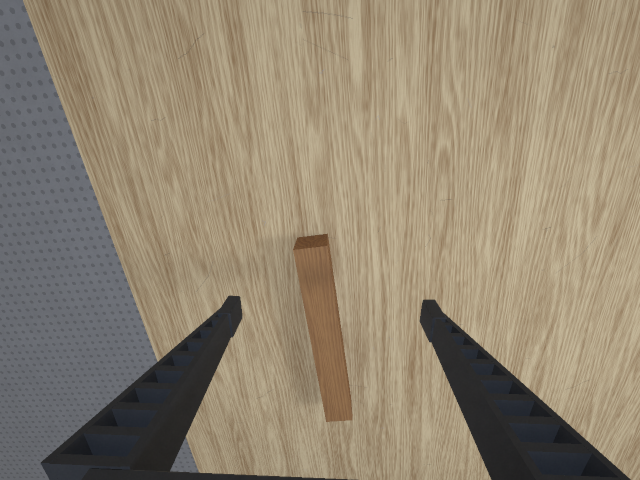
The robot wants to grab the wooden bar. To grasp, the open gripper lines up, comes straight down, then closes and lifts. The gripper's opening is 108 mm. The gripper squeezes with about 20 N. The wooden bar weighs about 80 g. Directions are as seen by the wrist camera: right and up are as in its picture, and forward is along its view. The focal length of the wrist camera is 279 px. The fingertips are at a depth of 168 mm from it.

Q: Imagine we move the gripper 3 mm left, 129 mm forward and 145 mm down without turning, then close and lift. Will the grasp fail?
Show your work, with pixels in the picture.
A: Open fingertips: [272, 412] and [374, 416]
Their height above the table: 8 mm
Way in: clear.
Between the pads: nothing. They close 9 mm to the side of it.
Answer: Yes.

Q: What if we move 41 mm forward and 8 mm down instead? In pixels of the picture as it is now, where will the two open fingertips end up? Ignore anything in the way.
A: [256, 304] and [400, 307]

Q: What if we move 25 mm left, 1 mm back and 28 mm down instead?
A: [200, 353] and [379, 358]

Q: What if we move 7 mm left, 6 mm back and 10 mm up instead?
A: [226, 292] and [411, 295]

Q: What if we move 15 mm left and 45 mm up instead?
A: [217, 233] and [396, 235]

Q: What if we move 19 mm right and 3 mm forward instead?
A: [273, 305] and [450, 309]

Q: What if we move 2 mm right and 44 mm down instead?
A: [244, 378] and [423, 384]

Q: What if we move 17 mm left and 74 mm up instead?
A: [214, 185] and [392, 186]
